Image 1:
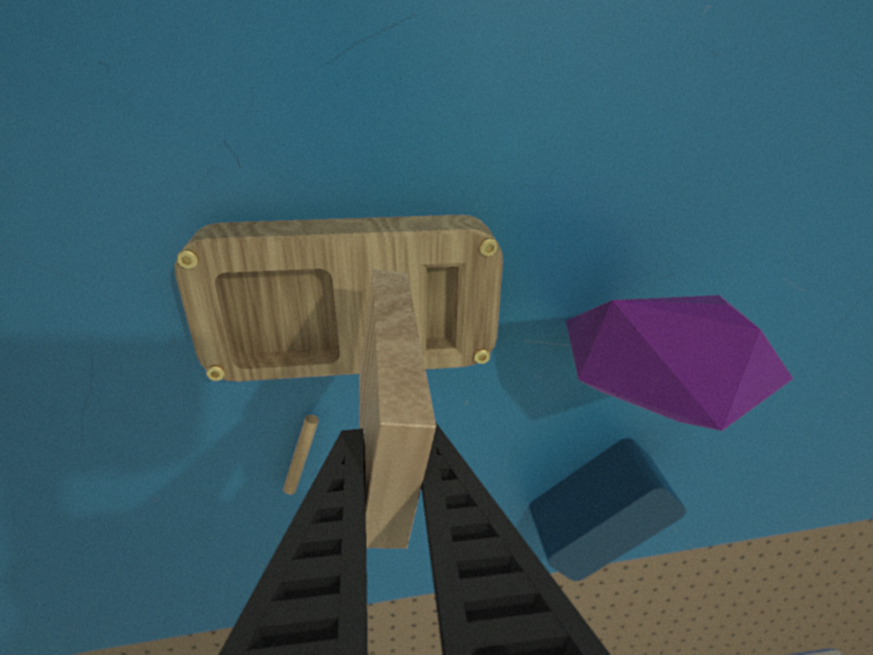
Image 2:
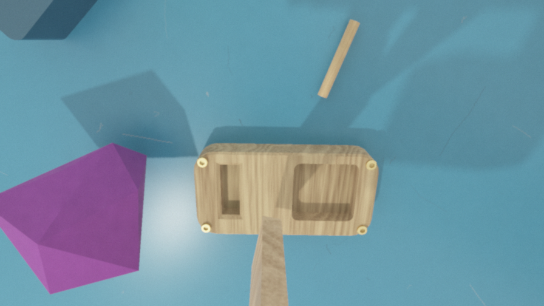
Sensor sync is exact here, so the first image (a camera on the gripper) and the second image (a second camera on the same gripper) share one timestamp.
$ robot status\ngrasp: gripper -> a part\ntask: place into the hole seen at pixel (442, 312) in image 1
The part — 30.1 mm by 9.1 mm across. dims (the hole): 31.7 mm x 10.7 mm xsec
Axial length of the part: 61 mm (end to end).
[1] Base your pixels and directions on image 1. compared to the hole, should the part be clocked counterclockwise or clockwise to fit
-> counterclockwise
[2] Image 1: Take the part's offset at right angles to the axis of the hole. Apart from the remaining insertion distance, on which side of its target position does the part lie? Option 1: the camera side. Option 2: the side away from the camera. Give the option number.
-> 1
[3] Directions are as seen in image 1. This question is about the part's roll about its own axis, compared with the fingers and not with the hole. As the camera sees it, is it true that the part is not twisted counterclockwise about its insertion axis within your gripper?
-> Yes
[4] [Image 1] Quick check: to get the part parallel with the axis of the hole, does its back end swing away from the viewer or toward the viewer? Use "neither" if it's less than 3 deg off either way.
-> neither
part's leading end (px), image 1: (382, 320)
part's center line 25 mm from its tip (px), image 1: (386, 372)
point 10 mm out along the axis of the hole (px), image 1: (446, 327)
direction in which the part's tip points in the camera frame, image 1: [-0.12, -0.49, 0.86]
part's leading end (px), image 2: (266, 243)
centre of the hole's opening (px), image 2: (229, 192)
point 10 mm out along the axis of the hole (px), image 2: (227, 200)
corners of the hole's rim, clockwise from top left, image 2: (219, 165), (239, 166), (239, 216), (221, 216)
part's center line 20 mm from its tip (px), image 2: (266, 271)
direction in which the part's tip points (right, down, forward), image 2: [0.00, -0.34, 0.94]
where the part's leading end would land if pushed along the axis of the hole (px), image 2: (266, 213)
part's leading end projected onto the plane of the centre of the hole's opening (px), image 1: (379, 278)
